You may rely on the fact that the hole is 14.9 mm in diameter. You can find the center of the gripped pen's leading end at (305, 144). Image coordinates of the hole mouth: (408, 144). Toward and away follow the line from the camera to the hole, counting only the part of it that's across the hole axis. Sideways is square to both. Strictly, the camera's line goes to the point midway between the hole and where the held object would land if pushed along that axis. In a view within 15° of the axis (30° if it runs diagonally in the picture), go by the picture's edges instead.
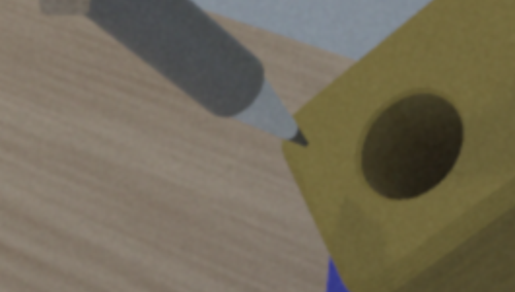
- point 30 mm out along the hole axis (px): (267, 42)
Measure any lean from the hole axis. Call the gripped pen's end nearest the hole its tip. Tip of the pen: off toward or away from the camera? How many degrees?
Away, 4.9°
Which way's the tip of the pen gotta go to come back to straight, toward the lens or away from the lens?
Toward
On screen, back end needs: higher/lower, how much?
Lower, 3.8°
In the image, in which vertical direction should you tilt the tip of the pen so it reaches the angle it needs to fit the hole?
Up
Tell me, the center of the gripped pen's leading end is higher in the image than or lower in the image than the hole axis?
lower
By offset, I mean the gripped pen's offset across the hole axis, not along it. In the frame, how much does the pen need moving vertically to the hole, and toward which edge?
7.4 mm, toward the top edge
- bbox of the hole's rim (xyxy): [358, 92, 461, 198]
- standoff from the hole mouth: 9.6 mm
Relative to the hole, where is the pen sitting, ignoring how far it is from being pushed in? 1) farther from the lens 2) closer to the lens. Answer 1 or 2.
1
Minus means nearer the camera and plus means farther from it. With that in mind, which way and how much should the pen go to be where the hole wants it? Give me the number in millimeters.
-5.5 mm
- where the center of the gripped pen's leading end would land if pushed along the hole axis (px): (347, 171)
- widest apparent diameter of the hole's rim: 116 px
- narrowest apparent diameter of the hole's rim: 90 px
